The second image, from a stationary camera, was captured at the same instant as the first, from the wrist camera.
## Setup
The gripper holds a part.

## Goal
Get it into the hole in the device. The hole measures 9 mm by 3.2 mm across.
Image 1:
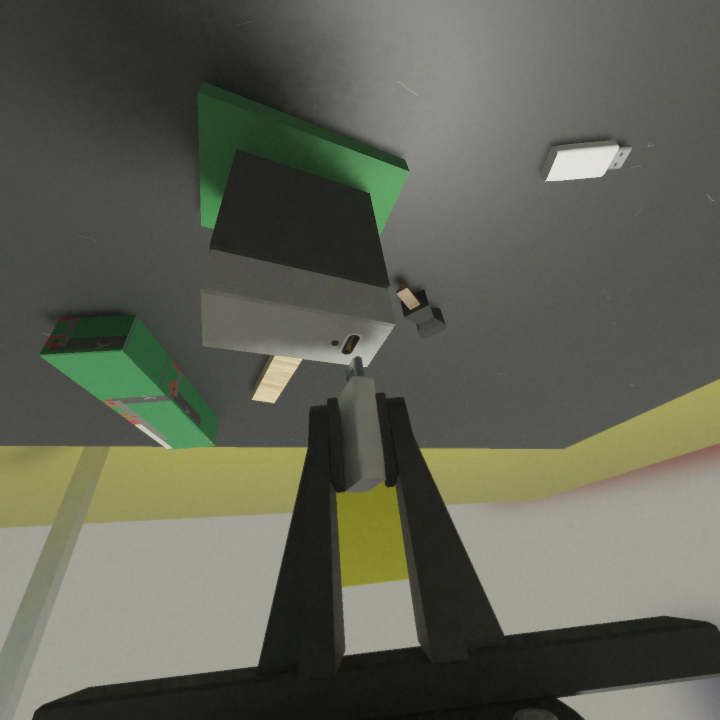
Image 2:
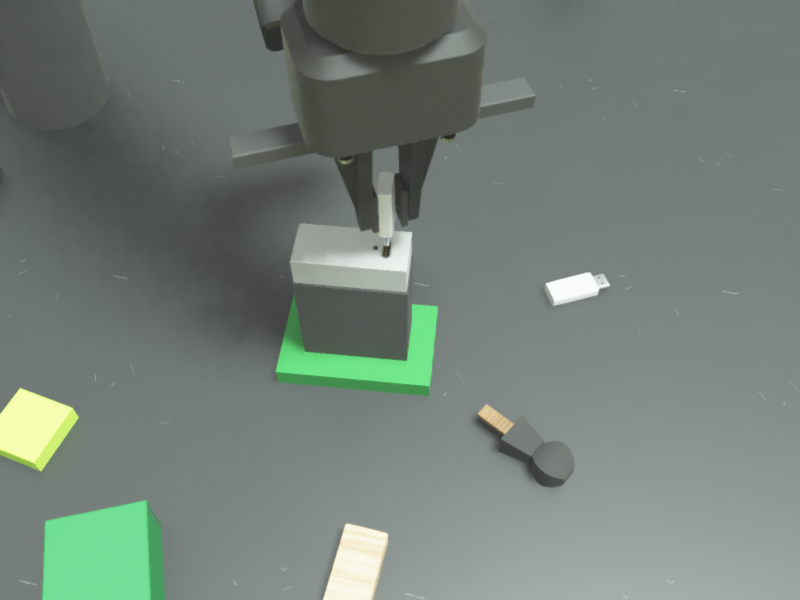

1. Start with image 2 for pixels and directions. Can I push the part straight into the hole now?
Yes. It's lined up and straight, so guide it straight in.
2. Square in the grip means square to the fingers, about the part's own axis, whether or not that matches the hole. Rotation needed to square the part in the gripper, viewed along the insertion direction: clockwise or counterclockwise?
Counterclockwise
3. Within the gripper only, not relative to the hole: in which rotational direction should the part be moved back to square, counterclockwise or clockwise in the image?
Counterclockwise
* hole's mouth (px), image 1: [350, 344]
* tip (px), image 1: [353, 364]
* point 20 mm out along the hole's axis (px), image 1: [356, 411]
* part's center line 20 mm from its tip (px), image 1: [360, 437]
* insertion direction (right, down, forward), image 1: [-0.10, -0.82, 0.57]
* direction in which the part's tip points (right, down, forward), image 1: [-0.09, -0.82, 0.57]
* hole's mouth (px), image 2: [386, 249]
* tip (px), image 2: [387, 238]
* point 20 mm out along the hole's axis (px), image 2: [385, 215]
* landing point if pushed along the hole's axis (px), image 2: [387, 249]
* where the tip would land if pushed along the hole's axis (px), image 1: [351, 345]
